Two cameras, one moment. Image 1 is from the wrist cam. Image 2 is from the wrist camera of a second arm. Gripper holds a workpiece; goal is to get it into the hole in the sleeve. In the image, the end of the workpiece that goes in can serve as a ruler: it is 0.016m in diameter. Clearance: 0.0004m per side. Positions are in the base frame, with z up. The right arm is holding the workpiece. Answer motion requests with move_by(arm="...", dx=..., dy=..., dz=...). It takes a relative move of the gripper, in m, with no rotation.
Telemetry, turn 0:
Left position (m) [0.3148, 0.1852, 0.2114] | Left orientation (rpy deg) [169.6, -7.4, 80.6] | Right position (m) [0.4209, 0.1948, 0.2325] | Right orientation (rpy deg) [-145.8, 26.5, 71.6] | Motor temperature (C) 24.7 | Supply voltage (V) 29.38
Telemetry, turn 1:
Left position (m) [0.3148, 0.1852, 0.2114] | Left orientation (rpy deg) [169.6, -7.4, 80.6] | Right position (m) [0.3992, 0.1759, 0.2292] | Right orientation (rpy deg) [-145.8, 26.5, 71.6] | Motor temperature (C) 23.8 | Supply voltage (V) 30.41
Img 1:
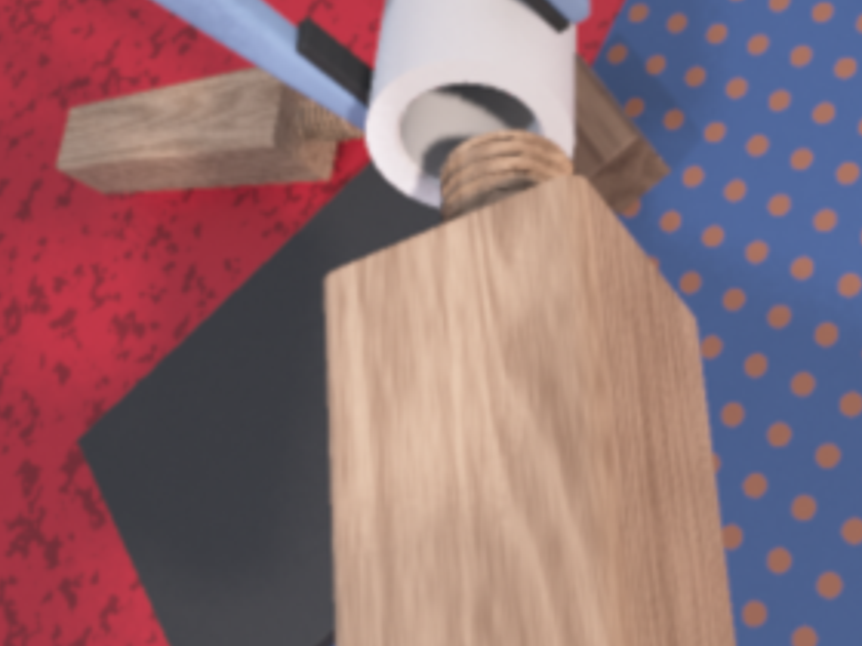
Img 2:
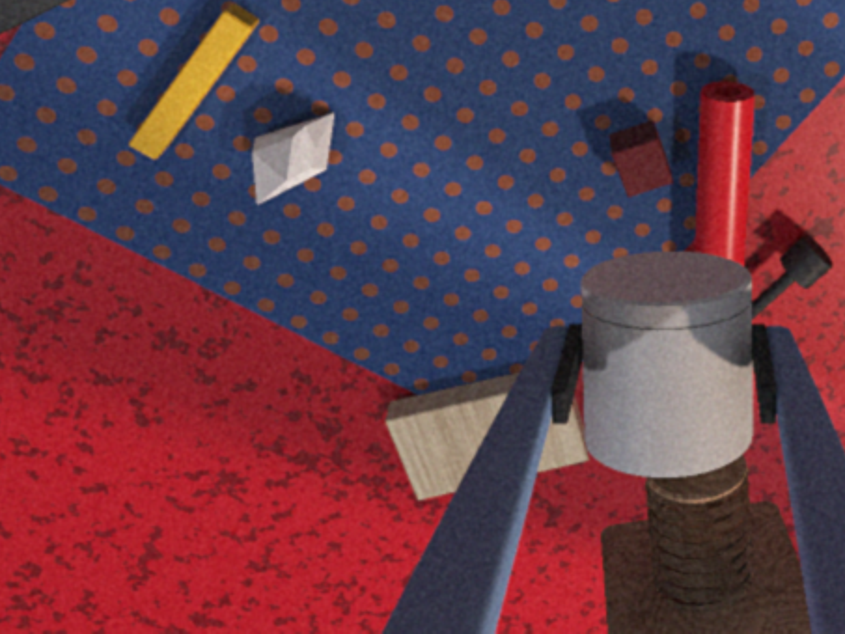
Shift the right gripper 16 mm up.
move_by(arm="right", dx=0.0000, dy=0.0000, dz=0.0160)
